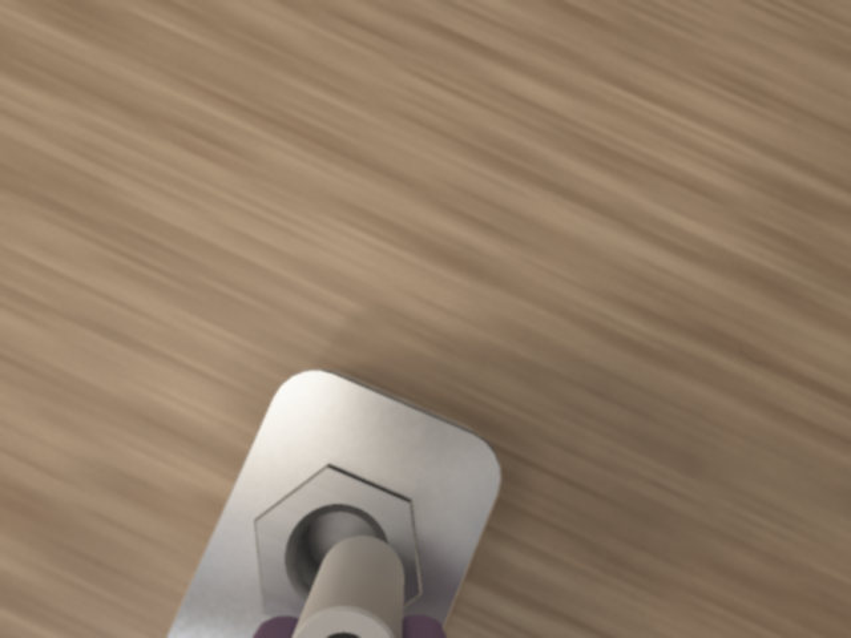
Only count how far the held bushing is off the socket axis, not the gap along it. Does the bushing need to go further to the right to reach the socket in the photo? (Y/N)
N
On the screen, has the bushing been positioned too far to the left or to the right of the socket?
It has been positioned too far to the right.
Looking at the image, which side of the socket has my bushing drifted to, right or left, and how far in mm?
Right, 4.5 mm
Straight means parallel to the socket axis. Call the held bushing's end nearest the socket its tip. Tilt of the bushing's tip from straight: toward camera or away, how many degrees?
Toward, 3°
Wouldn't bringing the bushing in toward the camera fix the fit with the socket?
Yes
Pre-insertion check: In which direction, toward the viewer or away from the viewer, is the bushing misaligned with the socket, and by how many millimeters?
Away from the viewer, 1.6 mm
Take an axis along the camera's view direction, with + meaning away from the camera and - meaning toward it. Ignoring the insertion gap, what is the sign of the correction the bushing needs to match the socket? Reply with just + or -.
-
